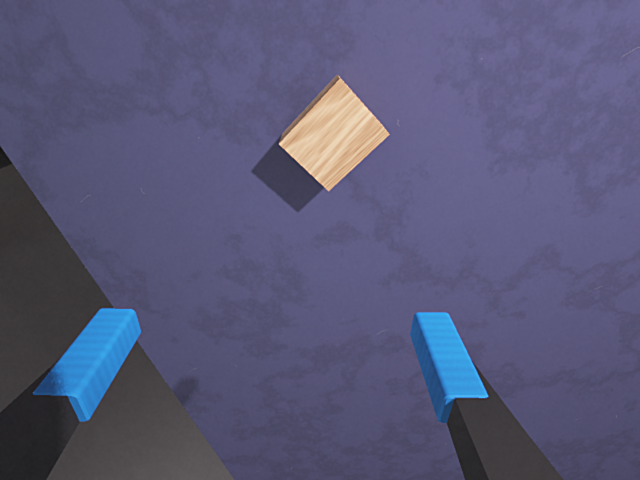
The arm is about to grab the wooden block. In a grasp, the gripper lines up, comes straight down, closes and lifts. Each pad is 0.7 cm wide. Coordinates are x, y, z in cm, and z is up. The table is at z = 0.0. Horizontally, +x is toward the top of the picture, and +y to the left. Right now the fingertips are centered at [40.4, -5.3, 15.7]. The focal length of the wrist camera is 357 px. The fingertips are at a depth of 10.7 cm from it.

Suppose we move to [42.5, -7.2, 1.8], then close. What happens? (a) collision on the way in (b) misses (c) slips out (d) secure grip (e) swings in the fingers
d
